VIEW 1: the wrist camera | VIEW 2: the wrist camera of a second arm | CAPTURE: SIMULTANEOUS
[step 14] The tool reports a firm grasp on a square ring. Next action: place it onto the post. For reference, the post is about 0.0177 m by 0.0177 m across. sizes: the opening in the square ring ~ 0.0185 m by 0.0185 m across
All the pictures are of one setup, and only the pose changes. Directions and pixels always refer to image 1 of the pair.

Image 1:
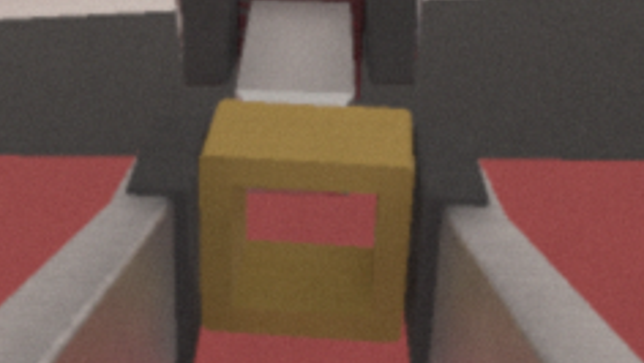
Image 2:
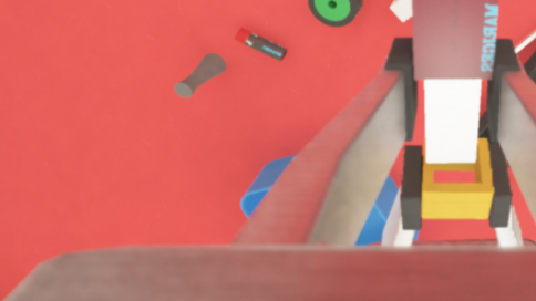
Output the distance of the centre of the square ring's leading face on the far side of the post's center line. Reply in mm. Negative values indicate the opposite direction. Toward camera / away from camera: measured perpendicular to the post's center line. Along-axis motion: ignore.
0.5
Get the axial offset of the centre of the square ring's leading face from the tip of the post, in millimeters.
10.3 mm

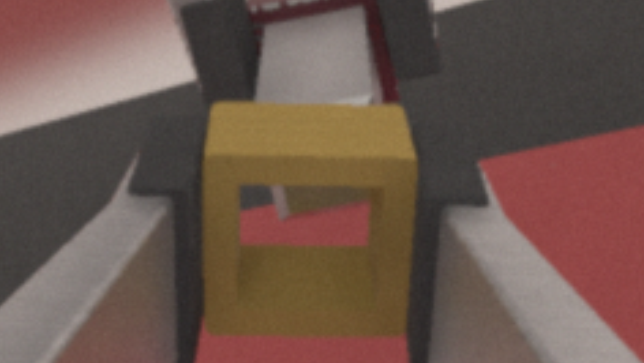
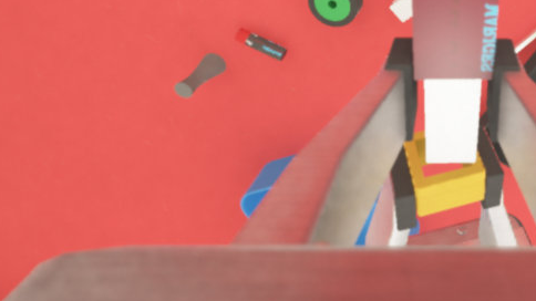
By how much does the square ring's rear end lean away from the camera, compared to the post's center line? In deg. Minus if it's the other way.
-1
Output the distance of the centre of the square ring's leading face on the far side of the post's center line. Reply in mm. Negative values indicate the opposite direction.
1.5
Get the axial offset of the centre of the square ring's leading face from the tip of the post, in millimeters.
4.3 mm

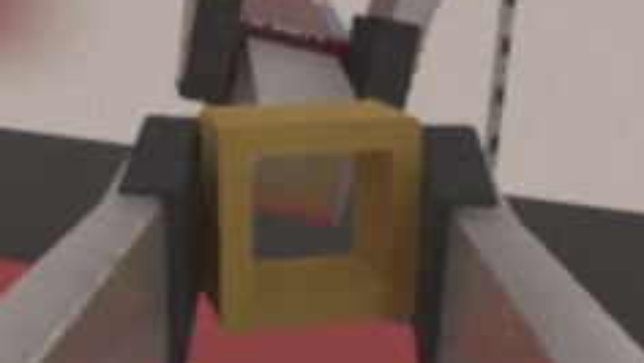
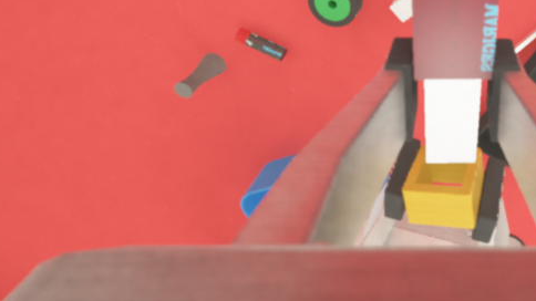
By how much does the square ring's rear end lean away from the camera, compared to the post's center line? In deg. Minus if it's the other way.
-7
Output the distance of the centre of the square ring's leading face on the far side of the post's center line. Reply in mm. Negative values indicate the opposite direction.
-1.1
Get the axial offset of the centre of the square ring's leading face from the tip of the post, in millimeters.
12.5 mm

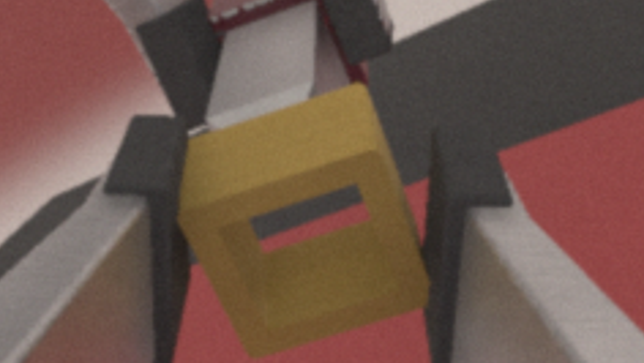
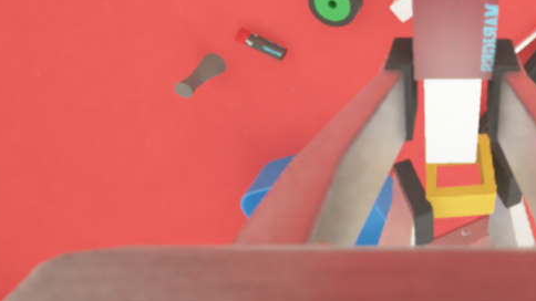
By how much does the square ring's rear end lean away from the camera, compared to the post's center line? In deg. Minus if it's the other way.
7
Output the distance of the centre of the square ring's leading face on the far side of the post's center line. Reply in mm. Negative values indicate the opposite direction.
-0.9
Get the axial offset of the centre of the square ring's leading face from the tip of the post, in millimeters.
11.2 mm
